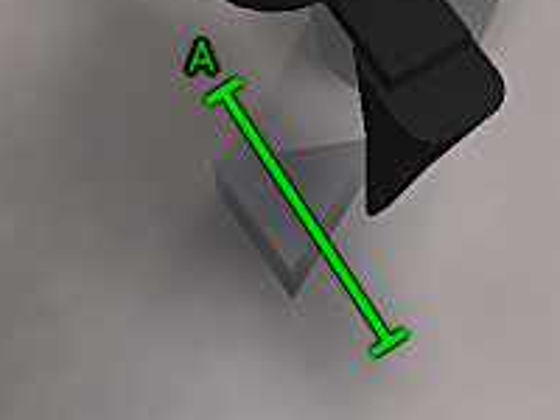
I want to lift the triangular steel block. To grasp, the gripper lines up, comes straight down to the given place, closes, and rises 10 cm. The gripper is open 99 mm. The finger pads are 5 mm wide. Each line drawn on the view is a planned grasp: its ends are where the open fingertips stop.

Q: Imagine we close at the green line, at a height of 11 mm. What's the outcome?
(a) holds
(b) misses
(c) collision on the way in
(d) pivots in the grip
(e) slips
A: a
